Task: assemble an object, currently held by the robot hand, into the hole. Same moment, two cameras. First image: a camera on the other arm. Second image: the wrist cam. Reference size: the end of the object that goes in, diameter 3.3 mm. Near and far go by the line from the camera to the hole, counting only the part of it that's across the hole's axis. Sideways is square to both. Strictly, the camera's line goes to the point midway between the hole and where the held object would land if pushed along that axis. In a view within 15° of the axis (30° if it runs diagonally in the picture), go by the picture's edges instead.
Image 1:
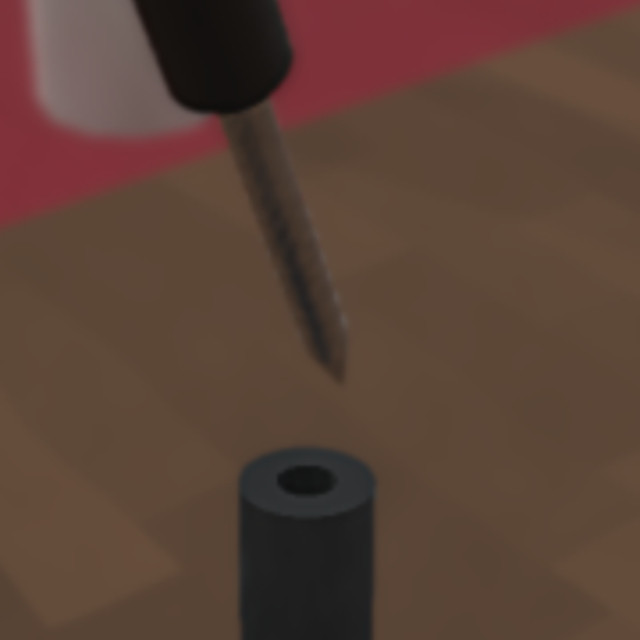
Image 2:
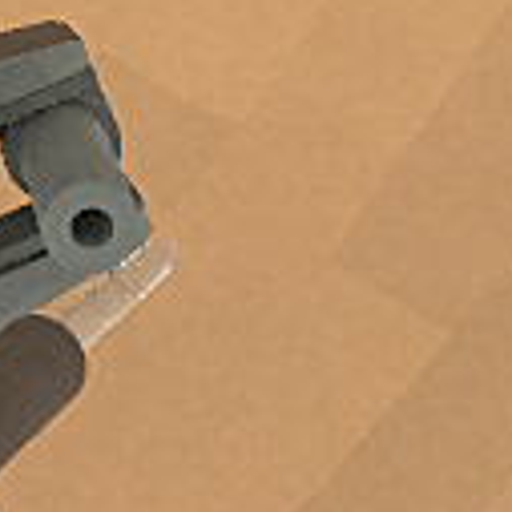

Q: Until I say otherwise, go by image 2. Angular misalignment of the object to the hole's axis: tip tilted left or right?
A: Right
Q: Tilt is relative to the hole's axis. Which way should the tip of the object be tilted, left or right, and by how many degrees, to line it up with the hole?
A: Left, 26 degrees
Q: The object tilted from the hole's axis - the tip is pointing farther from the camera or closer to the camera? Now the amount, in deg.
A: Farther, 15°
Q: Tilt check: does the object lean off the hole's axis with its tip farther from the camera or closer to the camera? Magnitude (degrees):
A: Farther, 15°
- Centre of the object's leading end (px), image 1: [341, 382]
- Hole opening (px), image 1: [306, 480]
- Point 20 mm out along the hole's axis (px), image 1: [307, 196]
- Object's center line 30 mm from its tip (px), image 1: [233, 77]
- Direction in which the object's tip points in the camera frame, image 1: [0.22, 0.66, 0.72]
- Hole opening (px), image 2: [91, 228]
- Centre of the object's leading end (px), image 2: [173, 242]
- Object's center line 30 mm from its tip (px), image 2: [45, 357]
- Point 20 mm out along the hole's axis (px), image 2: [125, 320]
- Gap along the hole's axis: 3.9 mm
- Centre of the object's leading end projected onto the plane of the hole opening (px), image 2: [166, 226]
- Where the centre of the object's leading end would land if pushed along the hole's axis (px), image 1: [340, 432]
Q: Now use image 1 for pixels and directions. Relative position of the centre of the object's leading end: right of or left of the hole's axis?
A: Right
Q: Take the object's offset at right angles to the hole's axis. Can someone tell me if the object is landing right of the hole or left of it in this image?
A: It's landing right of it.
